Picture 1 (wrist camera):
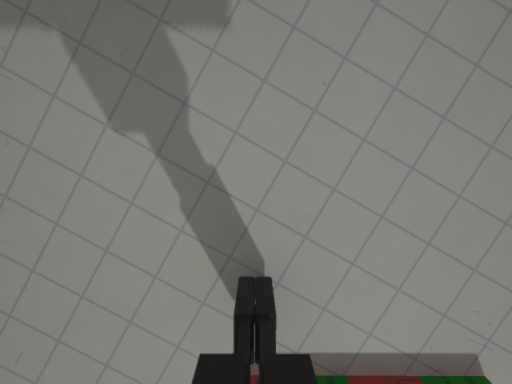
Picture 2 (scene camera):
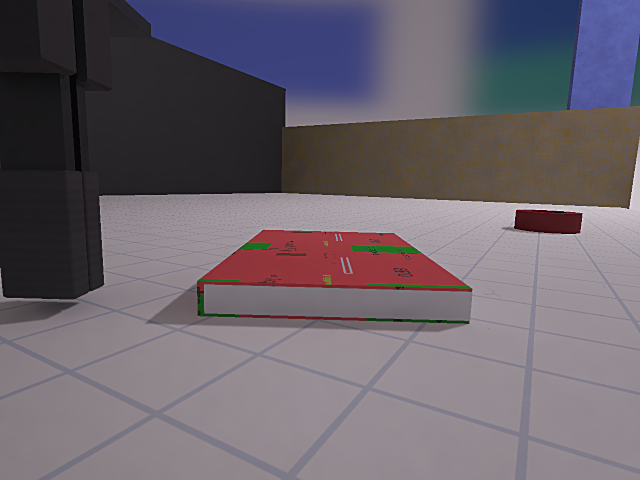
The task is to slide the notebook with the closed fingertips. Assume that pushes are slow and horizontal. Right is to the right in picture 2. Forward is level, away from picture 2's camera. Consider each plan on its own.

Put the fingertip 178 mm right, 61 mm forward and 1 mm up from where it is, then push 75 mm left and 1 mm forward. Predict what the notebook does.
It slides along with almost no turn.

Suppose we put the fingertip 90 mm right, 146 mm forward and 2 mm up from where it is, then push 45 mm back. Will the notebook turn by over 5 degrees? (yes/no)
no

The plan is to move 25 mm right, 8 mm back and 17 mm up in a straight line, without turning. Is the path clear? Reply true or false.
true

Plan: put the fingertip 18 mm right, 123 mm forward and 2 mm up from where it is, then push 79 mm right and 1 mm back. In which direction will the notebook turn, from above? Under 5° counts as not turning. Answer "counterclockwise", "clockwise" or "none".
clockwise

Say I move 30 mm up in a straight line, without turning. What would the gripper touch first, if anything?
Nothing

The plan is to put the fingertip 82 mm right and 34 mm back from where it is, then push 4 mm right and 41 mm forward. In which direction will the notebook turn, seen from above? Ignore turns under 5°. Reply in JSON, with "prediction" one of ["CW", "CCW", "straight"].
{"prediction": "straight"}

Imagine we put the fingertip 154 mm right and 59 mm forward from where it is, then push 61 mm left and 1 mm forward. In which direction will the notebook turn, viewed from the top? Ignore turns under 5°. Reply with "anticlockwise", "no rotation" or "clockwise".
no rotation

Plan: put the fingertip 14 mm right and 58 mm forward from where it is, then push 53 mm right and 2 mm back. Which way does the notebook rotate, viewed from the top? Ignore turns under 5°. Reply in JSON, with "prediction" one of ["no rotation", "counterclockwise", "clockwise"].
{"prediction": "no rotation"}

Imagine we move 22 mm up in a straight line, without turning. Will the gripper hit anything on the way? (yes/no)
no

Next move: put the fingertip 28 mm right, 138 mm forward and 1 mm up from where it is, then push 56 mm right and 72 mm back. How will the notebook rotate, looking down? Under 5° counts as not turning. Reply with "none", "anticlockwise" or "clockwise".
clockwise

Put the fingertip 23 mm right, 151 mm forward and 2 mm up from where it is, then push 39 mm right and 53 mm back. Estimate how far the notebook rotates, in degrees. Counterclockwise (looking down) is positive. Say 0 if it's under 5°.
-14

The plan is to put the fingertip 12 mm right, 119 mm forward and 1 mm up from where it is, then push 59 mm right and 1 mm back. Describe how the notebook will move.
It slides, and turns clockwise by about 20° (seen from above).

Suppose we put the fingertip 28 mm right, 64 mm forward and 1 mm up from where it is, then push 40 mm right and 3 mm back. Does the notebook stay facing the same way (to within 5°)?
Yes.
